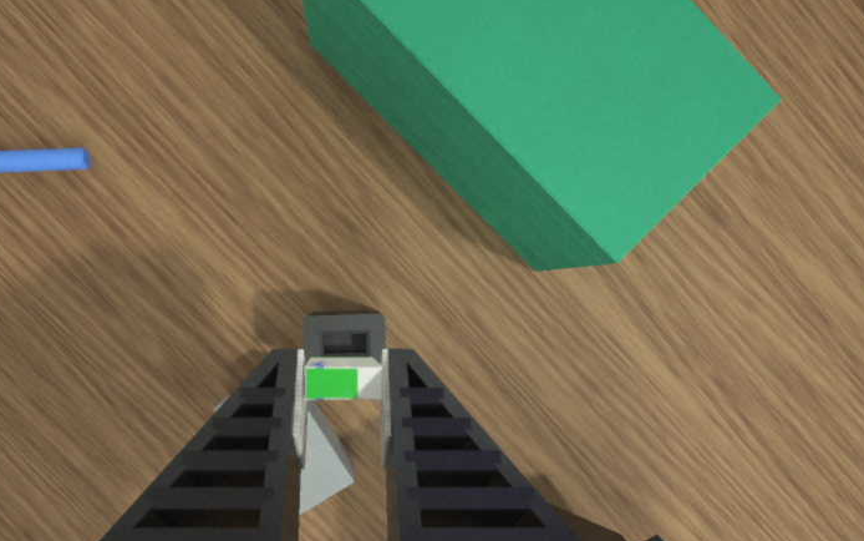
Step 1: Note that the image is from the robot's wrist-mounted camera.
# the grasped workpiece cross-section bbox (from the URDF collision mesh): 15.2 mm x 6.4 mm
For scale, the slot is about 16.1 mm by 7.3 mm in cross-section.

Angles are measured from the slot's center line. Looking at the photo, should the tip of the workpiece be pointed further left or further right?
It should be pointed further right.
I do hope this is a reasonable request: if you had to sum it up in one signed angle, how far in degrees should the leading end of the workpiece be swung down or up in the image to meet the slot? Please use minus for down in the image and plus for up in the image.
+3°
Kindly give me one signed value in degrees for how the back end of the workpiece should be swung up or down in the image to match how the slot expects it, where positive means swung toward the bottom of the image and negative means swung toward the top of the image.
+3°
